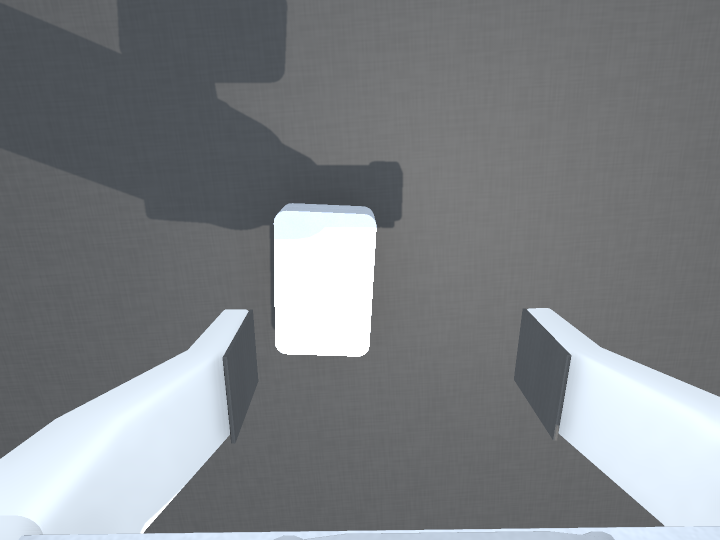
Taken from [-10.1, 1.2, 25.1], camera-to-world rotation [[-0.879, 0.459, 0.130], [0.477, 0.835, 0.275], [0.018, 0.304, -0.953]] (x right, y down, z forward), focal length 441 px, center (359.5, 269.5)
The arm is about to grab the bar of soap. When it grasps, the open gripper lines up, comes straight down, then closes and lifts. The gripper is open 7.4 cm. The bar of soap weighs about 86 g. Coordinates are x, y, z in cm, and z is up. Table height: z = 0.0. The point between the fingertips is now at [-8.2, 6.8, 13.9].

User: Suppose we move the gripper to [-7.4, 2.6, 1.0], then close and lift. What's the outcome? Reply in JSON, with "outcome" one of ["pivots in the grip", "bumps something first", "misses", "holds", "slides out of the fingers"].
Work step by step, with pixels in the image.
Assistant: Open fingertips: [251, 178] and [389, 178]
Their height above the table: 1.0 cm
Way in: clear.
Between the pads: nothing. They close 0.4 cm to the side of it.
Answer: {"outcome": "misses"}

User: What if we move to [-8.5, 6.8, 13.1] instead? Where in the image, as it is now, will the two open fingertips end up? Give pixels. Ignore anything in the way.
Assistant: [268, 330] and [516, 329]

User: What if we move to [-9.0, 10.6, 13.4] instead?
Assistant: [346, 423] and [581, 421]
